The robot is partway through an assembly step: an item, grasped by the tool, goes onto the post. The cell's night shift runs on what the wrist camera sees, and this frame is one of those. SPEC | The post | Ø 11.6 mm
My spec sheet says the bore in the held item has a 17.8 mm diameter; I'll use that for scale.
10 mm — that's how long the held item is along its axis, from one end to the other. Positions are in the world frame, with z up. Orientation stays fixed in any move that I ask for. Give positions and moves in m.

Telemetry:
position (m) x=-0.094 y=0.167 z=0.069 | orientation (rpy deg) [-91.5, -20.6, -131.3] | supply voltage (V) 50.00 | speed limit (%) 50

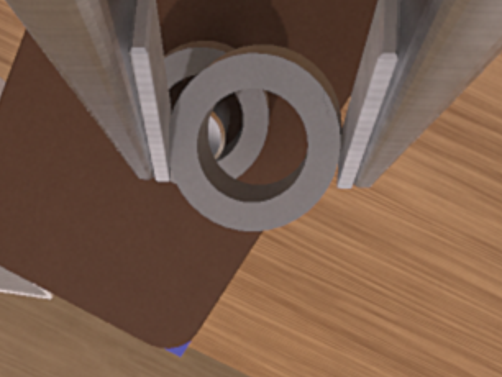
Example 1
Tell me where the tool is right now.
x=-0.094 y=0.167 z=0.069
